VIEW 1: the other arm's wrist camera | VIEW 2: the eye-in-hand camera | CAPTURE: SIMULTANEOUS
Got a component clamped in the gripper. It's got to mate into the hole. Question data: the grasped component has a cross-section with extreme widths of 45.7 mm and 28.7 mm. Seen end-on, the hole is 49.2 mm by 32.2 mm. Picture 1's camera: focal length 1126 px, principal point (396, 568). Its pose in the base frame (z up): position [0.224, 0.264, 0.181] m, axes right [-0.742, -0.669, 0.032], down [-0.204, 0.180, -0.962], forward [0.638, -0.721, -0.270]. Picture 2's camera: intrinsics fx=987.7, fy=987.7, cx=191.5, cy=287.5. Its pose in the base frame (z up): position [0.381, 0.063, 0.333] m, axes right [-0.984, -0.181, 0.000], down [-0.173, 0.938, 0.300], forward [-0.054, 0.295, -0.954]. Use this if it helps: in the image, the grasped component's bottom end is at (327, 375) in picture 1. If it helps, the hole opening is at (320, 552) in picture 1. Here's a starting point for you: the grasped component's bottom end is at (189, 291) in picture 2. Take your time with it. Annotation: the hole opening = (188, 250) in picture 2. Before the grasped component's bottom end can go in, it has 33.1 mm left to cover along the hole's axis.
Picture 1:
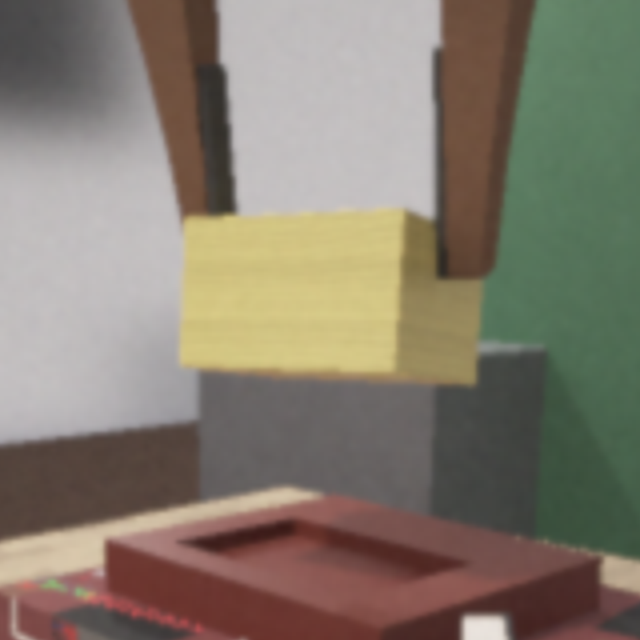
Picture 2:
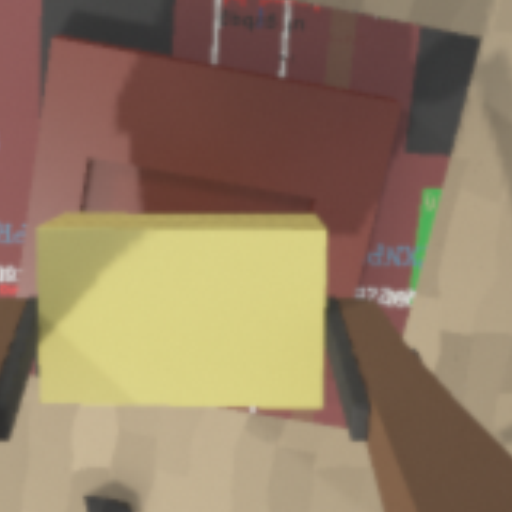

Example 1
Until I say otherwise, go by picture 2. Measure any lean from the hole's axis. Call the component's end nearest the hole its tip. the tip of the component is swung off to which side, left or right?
right

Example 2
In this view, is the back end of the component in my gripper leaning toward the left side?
Yes

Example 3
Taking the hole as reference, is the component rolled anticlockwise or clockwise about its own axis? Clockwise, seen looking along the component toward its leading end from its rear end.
anticlockwise

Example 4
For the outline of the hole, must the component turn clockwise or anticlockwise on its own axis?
clockwise
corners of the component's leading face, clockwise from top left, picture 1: (179, 366), (393, 374), (475, 385), (275, 377)
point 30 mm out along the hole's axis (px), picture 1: (323, 393)
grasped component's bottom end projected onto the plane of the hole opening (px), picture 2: (189, 245)
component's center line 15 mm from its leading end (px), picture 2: (184, 306)
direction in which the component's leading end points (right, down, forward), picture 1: [-0.06, 0.99, 0.13]
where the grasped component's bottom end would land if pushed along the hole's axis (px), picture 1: (324, 551)

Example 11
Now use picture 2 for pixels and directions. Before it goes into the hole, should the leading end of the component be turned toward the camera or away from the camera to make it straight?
toward

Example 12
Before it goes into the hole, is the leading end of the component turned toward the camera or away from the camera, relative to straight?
away
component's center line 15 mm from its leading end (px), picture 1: (332, 291)
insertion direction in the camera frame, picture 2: [0.00, -0.30, 0.95]
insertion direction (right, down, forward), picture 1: [-0.03, 0.96, 0.27]

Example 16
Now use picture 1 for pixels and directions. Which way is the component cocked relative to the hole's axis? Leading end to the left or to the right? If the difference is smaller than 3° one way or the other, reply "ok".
ok

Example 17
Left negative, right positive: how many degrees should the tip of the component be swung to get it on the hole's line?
2°
